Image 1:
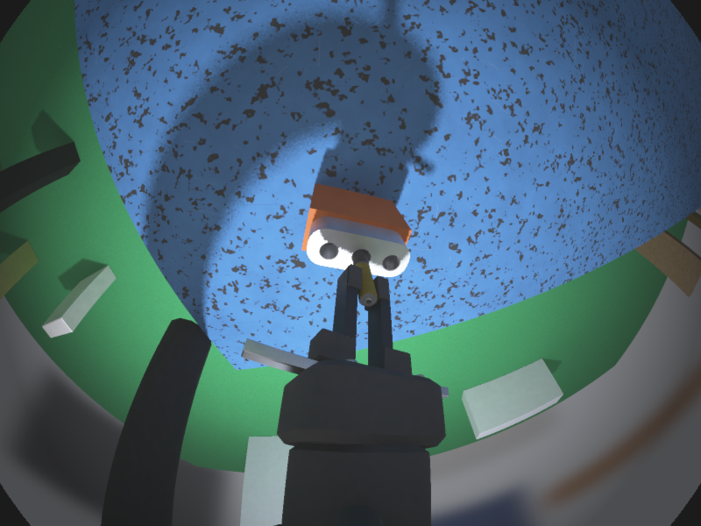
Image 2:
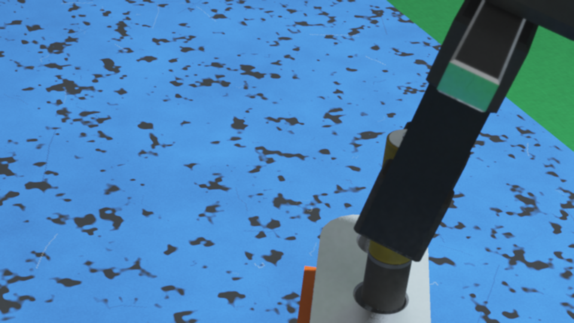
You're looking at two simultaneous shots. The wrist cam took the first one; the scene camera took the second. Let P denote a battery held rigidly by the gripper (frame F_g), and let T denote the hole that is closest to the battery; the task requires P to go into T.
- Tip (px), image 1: (359, 257)
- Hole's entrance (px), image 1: (361, 257)
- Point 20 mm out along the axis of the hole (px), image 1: (364, 274)
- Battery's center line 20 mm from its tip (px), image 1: (363, 274)
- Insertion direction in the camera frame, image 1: [-0.08, -0.53, 0.84]
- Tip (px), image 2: (382, 298)
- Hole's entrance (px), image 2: (380, 296)
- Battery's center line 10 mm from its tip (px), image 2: (388, 264)
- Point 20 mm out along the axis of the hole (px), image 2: (392, 228)
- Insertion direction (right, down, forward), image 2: [-0.08, 0.85, 0.51]
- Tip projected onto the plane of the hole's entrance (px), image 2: (382, 298)
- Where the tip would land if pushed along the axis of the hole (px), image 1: (359, 257)

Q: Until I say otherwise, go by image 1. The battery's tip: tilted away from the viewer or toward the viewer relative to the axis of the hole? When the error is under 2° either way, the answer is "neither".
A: neither
